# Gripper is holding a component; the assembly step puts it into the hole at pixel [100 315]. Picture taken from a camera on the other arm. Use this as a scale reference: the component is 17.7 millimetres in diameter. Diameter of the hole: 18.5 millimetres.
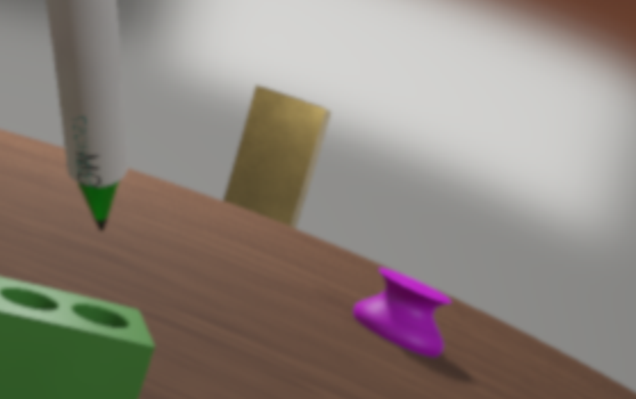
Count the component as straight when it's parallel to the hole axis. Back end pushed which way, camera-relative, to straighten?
Away from the camera.
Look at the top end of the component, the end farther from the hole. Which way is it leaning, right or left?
Left
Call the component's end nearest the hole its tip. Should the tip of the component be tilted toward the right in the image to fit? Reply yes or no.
no
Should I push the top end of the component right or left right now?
Right
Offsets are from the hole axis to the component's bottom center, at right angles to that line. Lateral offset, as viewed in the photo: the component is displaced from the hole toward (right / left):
Left
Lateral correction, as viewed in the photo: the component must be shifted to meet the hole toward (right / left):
Right
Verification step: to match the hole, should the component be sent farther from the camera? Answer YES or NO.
NO
